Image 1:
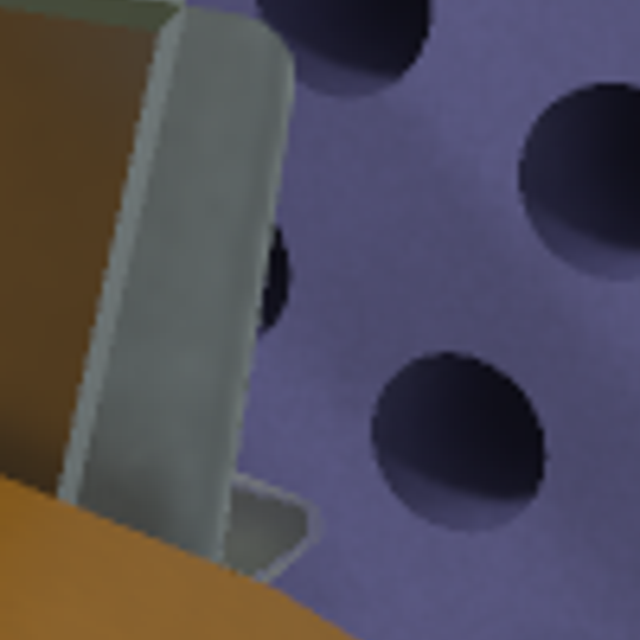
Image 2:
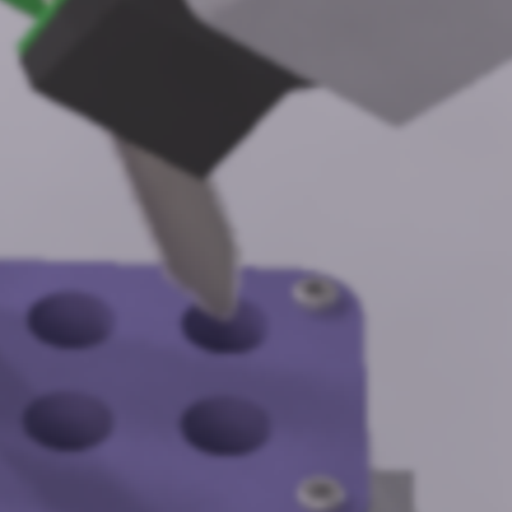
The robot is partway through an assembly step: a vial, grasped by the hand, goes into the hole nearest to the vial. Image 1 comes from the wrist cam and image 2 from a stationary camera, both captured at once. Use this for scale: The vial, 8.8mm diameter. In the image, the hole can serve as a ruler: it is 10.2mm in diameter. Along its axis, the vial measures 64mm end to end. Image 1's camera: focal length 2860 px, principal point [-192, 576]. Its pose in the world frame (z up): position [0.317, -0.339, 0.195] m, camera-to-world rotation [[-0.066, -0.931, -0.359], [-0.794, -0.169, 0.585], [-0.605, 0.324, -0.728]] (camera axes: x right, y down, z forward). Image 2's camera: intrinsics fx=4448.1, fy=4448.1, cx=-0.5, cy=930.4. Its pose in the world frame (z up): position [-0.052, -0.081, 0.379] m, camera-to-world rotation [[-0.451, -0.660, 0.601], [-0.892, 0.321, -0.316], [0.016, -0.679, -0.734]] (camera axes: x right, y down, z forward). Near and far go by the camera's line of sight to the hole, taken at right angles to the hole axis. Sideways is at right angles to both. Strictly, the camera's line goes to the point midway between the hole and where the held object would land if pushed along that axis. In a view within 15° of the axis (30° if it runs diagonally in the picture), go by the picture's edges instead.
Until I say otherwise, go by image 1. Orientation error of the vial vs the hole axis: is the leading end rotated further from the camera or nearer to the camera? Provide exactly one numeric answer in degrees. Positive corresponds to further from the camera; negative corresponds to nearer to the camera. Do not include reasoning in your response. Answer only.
-11
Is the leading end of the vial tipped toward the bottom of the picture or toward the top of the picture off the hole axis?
down
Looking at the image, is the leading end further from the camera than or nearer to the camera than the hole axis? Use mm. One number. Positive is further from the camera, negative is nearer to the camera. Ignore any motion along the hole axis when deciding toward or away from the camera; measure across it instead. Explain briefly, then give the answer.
Image 1: leading end at [307, 521], hole at [457, 443]
Image 2: leading end at [225, 313], hole at [225, 426]
Let g be the gap along the axis, d the offset away from image 1's camera, and s the offset downward in image 1
s ≈ -0.8 mm
In image 1 it looks 8.2 mm out along the axis: 0.52 g + 0.86 d = 8.2
In image 2 it looks 11.9 mm out along the axis: 0.76 g - 0.61 d - 0.22 s = 11.9
Solving: g = 15.5 mm, d = 0.1 mm
Answer: 0.1
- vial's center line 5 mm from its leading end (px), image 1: [232, 534]
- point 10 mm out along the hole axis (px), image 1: [371, 499]
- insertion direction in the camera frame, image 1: [0.60, -0.32, 0.73]
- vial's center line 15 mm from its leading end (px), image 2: [182, 211]
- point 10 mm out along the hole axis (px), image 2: [230, 355]
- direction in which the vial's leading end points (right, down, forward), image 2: [0.33, 0.61, 0.72]
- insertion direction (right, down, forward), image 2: [-0.02, 0.68, 0.73]
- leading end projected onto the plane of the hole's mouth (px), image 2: [218, 425]
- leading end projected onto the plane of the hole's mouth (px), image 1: [445, 432]
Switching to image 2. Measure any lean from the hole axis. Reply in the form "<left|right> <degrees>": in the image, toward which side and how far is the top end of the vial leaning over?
left 20
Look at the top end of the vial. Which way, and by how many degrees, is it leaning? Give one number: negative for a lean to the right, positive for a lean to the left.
+20°
